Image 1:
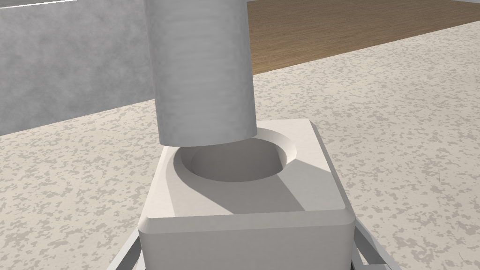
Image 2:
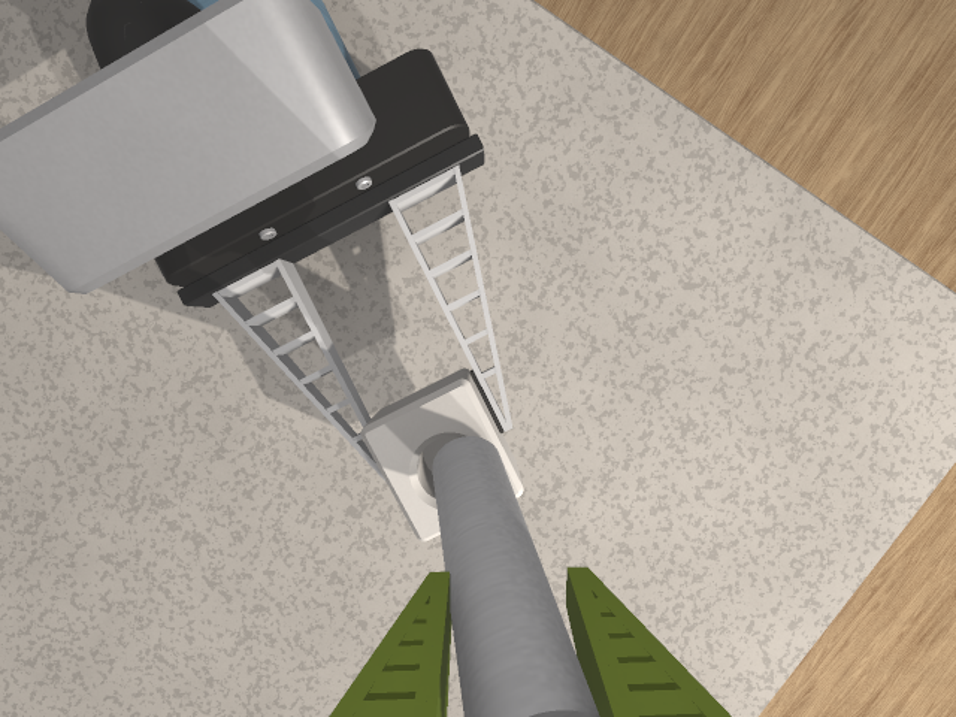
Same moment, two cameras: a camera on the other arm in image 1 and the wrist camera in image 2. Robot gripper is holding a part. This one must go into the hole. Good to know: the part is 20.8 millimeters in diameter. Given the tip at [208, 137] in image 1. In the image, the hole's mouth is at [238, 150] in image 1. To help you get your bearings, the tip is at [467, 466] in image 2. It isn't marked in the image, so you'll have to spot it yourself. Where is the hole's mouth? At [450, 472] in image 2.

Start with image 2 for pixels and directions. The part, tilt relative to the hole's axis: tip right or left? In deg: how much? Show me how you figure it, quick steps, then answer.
Tip at [467, 466]
50 mm back along its center line: [505, 618]
If it were straight, that would be at [460, 563]
The difference has a component of 52.3 px right
At about 5.22 px/mm, that's 52.3 / 5.22 = 10.0 mm
Its rear end leans asin(10.0 / 50) = 12° that way, so its tip points left
=> left, 12°
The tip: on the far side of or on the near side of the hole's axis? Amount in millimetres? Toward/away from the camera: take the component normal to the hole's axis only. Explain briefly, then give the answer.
Image 2: tip at [467, 466], hole at [450, 472]
Image 1: tip at [208, 137], hole at [238, 150]
Let g be the gap along the axis, d the offset away from image 2's camera, and s the offset to the right in image 2
s ≈ 4.8 mm
In image 2 it looks -2.4 mm out along the axis: 0.37 g + 0.93 d - 0.04 s = -2.4
In image 1 it looks 3.2 mm out along the axis: 0.88 g + 0.39 d + 0.26 s = 3.2
Solving: g = 4.0 mm, d = -4.0 mm
=> near side, 4.0 mm
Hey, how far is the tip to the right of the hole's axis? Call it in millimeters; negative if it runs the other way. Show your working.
Tip at [467, 466], hole at [450, 472]
Gap along the axis ≈ 3.9 mm
Pushed straight in, it lands at [467, 461]
Its miss has a component of 15.7 px right
Scale that way ≈ 3.25 px/mm
Offset = 15.7 / 3.25 = 4.8 mm
=> 4.8
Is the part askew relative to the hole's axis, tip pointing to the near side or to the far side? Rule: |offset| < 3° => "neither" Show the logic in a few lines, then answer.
Tip at [467, 466]
50 mm back along its center line: [505, 618]
If it were straight, that would be at [460, 563]
The difference has a component of 57.4 px to the far side
At about 4.89 px/mm, that's 57.4 / 4.89 = 11.7 mm
Its rear end leans asin(11.7 / 50) = 14° that way, so its tip points to the near side
=> near side
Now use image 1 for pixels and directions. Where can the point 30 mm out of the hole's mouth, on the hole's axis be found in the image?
[231, 9]
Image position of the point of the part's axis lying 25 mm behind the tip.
[197, 17]
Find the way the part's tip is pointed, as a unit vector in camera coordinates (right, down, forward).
[0.09, 0.99, 0.14]
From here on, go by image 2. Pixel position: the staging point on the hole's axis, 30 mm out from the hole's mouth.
[442, 519]
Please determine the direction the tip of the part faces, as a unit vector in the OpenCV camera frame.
[-0.17, -0.36, 0.92]
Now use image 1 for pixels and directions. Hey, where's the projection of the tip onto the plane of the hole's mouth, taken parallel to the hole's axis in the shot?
[210, 153]
